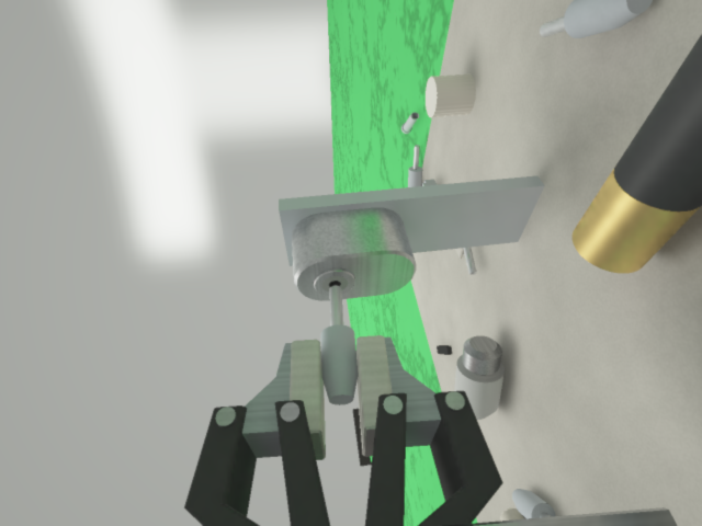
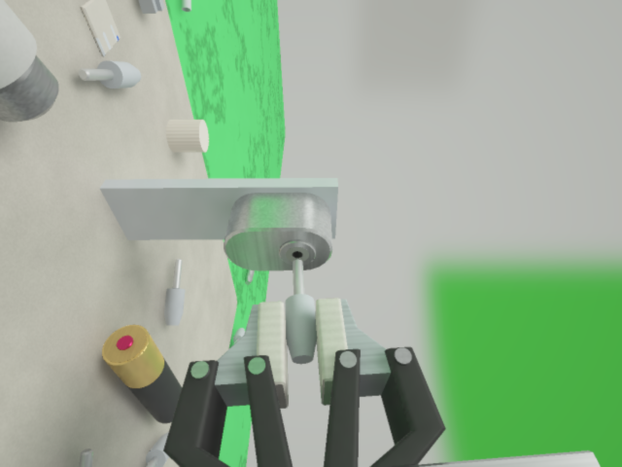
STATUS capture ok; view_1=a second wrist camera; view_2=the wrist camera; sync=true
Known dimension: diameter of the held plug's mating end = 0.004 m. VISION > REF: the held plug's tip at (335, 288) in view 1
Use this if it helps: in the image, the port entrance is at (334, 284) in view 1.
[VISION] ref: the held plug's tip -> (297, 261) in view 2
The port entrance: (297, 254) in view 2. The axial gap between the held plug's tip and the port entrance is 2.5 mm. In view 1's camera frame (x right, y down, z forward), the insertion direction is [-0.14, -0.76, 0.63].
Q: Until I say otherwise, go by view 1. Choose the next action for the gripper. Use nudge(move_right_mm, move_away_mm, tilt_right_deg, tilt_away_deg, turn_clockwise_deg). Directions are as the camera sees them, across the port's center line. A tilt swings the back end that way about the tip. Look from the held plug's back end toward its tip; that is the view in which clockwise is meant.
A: nudge(0.0, 1.1, 4, 3, 0)
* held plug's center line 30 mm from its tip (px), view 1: (339, 370)
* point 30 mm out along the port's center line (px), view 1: (346, 365)
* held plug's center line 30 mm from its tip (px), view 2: (301, 333)
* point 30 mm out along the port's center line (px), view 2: (294, 323)
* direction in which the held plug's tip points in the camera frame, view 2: [-0.07, -0.74, 0.67]
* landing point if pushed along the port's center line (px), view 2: (297, 256)
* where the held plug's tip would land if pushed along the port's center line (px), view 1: (334, 282)
